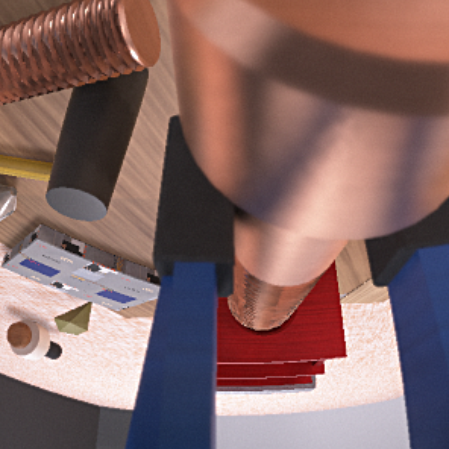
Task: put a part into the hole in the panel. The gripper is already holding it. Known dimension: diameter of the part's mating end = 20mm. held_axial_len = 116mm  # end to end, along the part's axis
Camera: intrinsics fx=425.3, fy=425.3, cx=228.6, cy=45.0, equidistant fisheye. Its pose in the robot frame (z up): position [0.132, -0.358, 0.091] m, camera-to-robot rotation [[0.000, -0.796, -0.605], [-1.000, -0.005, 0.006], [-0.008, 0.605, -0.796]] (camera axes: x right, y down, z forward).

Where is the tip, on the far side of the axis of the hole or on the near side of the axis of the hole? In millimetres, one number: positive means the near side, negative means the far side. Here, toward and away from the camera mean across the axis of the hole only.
+4.7
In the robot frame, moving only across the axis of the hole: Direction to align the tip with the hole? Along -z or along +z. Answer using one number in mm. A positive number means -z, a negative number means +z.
+4.3
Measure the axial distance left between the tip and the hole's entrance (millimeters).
18.8 mm
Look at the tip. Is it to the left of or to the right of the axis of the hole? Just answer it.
Left
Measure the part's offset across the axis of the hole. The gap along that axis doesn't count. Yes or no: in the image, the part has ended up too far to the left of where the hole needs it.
Yes
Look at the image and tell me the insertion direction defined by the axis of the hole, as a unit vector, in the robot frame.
[-1.00, 0.00, 0.00]
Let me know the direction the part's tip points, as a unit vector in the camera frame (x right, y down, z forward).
[-0.01, 0.72, 0.69]
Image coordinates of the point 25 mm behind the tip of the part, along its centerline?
(269, 279)
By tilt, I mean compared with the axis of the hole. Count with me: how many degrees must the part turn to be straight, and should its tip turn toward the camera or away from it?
6 degrees, toward the camera.
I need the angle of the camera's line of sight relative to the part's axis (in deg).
13 degrees
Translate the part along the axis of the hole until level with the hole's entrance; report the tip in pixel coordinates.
(257, 316)
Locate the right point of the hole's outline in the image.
(293, 309)
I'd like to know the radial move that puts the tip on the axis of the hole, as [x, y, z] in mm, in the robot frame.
[0.0, -2.4, -4.3]
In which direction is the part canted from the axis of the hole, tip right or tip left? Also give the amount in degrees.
Left, 2 degrees
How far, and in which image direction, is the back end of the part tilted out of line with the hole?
2° to the right
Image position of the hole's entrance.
(264, 304)
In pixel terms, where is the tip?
(260, 299)
